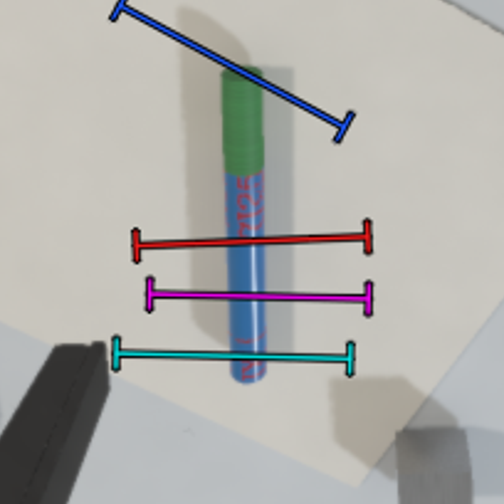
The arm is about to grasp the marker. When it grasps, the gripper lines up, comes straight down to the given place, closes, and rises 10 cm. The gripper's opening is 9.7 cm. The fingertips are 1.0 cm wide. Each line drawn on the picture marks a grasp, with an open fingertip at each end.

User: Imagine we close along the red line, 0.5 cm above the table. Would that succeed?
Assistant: Yes
